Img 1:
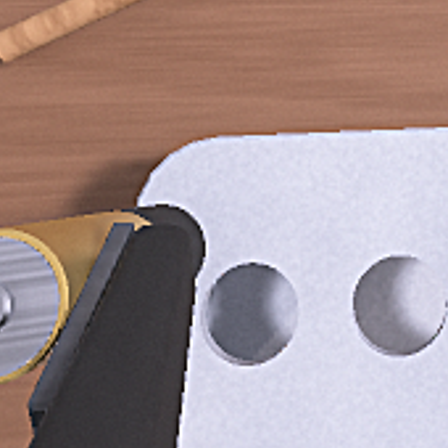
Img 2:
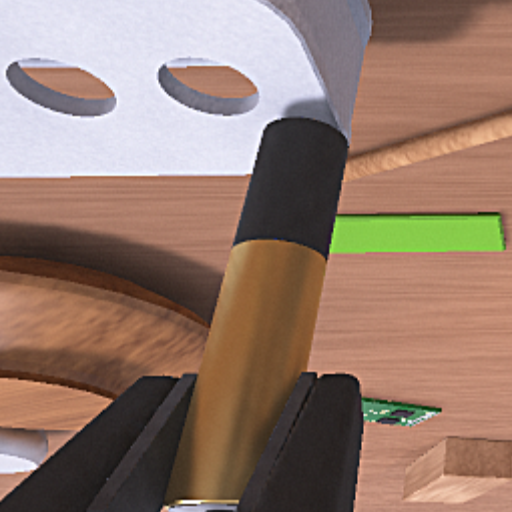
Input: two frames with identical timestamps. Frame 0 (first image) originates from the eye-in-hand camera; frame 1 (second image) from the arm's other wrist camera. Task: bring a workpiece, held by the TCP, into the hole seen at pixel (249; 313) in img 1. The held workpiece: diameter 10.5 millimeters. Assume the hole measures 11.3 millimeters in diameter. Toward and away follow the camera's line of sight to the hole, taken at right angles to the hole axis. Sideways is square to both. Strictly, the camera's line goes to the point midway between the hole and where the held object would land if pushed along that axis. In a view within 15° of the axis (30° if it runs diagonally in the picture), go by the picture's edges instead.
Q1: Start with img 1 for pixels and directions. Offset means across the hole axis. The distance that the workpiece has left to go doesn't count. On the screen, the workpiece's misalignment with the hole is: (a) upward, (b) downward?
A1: (a) upward

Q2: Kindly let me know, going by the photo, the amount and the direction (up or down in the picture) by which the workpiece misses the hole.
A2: Up, 7 mm

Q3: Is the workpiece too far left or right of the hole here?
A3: left

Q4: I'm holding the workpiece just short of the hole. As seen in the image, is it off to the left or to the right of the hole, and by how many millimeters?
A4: To the left, 10 mm

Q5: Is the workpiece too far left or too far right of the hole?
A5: left
